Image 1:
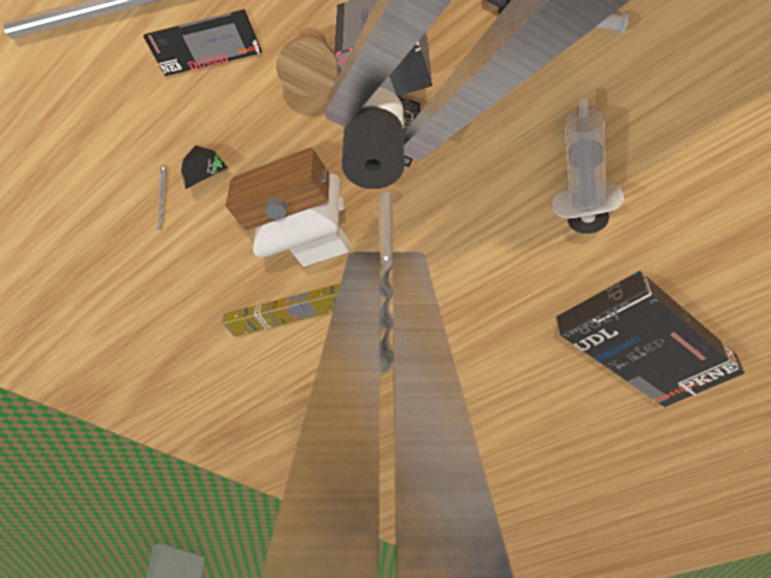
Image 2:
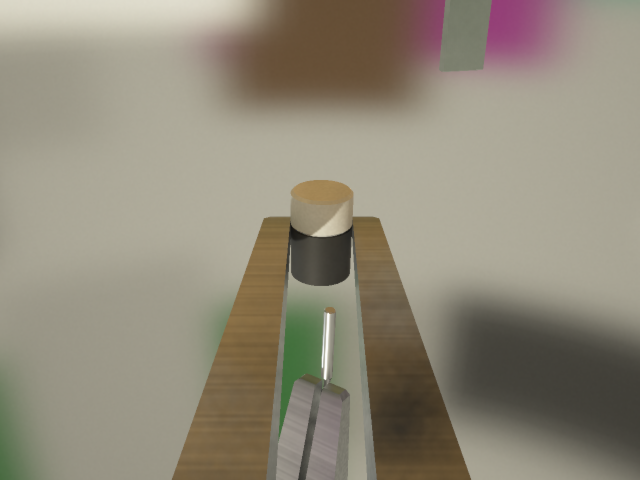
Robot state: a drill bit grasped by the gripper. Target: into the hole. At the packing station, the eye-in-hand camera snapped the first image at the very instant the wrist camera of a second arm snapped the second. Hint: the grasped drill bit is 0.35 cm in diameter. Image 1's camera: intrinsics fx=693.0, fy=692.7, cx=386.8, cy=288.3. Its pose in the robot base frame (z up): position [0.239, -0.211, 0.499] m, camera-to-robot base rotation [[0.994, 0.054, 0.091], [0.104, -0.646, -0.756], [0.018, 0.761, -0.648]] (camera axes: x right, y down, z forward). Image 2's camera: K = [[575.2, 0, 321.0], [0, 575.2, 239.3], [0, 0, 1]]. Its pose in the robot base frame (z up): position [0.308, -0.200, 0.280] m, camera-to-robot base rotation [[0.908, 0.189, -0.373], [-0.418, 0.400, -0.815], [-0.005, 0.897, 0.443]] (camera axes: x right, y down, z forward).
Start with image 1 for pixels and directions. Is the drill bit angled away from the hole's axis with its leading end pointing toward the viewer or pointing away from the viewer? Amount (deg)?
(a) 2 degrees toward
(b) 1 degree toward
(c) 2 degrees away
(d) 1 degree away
c

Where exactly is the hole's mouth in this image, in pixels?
[373, 165]

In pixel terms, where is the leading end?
[385, 196]

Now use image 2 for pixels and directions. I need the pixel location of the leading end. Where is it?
[330, 309]

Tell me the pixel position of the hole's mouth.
[320, 270]

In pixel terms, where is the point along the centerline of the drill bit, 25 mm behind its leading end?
[326, 380]

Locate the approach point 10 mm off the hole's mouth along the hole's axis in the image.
[319, 301]

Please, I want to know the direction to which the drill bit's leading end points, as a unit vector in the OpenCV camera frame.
[0.04, -0.91, -0.42]

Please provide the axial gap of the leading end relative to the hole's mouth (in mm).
12 mm

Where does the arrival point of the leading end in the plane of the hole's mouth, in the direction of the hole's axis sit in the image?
[331, 273]

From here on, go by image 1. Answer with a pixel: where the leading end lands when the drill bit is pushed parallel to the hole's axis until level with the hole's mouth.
[385, 166]
